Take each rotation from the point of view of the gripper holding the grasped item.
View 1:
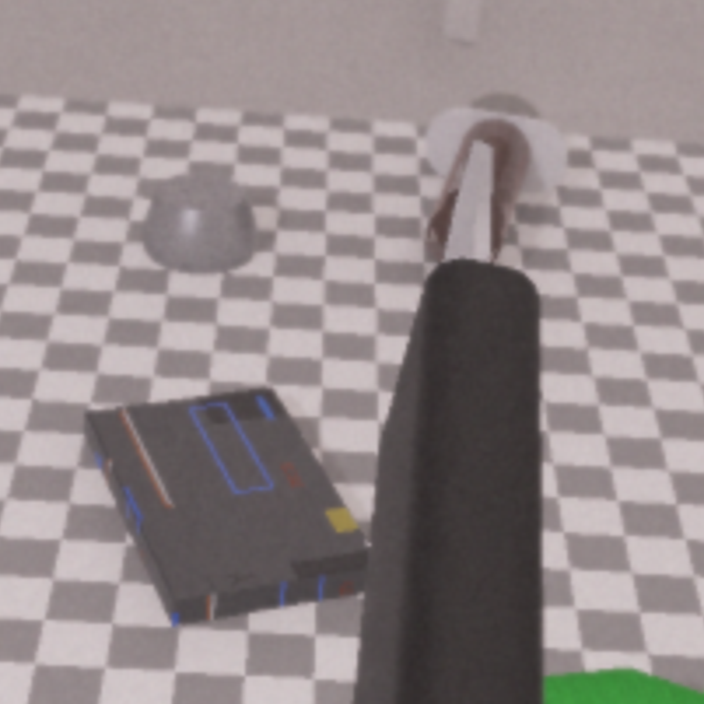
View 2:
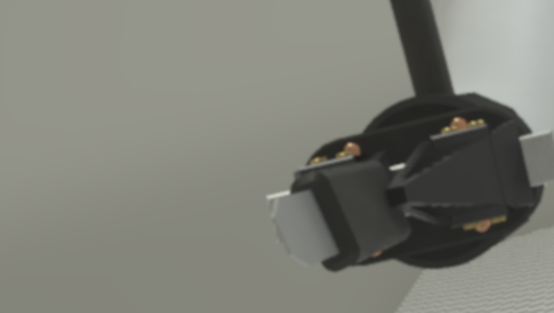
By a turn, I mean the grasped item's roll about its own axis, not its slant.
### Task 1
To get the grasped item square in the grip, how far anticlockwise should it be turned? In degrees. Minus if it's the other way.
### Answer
11.7

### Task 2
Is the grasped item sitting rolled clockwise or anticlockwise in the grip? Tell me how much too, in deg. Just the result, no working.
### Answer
Clockwise, 11.7°
